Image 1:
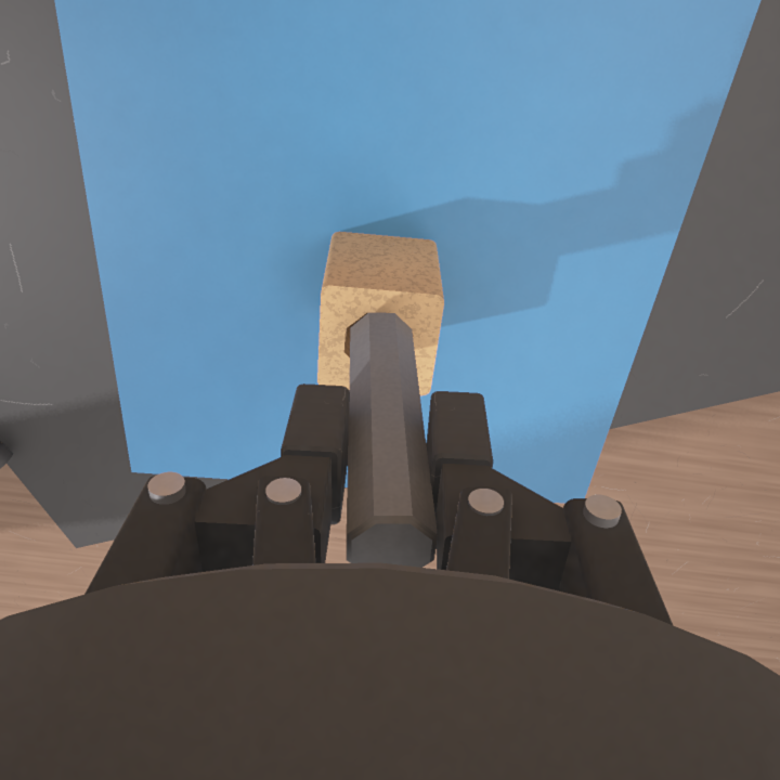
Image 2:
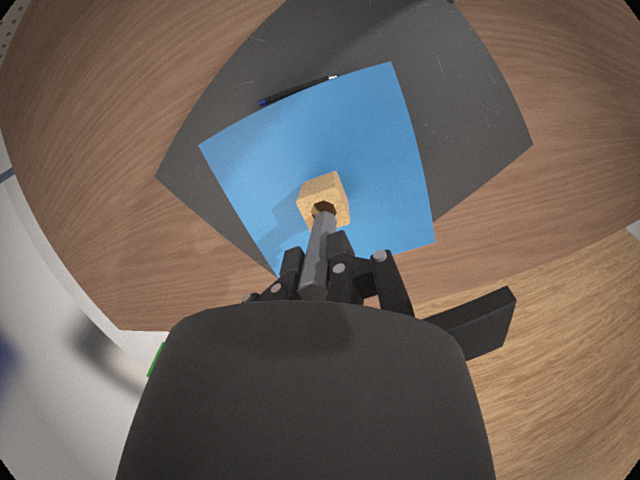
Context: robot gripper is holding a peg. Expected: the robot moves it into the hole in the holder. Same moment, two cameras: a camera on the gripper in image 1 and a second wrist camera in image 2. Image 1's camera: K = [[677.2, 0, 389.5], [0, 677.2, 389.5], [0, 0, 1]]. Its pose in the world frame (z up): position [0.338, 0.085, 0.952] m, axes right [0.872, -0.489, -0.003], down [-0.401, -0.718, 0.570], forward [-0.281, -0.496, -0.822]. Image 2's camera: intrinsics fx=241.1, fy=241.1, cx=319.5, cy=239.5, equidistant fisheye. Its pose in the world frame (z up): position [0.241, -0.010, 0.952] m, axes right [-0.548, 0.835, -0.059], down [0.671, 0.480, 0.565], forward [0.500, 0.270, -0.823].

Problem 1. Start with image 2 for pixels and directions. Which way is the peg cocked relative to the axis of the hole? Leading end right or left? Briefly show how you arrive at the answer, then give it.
Leading end at (325, 220)
50 mm back along its center line: (315, 282)
If it were straight, that would be at (320, 282)
The difference has a component of 5.0 px left
At about 2.45 px/mm, that's 5.0 / 2.45 = 2.0 mm
Its rear end leans asin(2.0 / 50) = 2° that way, so its leading end points right
=> right
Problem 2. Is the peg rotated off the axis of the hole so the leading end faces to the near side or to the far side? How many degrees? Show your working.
If it were straight, the peg would be seen about 30° from end-on
It's seen about 31° from end-on
Its rear end leans 31 - 30 = 1° to the far side, so its leading end points to the near side
=> 1° to the near side
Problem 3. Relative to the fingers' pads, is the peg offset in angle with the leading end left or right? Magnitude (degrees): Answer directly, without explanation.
4° right
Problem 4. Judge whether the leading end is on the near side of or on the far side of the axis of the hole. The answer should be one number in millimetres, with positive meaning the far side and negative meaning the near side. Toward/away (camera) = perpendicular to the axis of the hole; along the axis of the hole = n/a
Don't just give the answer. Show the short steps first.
Image 2: leading end at (325, 220), hole at (323, 212)
Image 1: leading end at (380, 337), hole at (378, 343)
Let g be the gap along the axis, d the offset away from image 2's camera, and s the offset to the right in image 2
s ≈ 1.4 mm
In image 2 it looks 4.8 mm out along the axis: 0.47 g + 0.88 d - 0.01 s = 4.8
In image 1 it looks -1.2 mm out along the axis: 0.51 g - 0.75 d - 0.42 s = -1.2
Solving: g = 3.8 mm, d = 3.4 mm
=> 3.4
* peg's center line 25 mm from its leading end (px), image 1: (384, 411)
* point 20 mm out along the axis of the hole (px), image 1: (376, 398)
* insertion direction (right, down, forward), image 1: [0.00, -0.57, 0.82]
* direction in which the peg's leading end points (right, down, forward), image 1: [-0.04, -0.58, 0.81]
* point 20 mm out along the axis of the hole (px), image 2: (321, 230)
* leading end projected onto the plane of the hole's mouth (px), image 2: (325, 217)
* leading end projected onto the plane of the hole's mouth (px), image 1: (380, 328)
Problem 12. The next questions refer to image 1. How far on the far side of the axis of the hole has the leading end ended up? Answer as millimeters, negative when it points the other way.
-3.7
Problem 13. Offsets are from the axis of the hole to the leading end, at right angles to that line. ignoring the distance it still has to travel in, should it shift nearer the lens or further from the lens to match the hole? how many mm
further from the lens, 3.7 mm
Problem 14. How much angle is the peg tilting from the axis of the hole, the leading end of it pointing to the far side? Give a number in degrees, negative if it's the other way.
-1
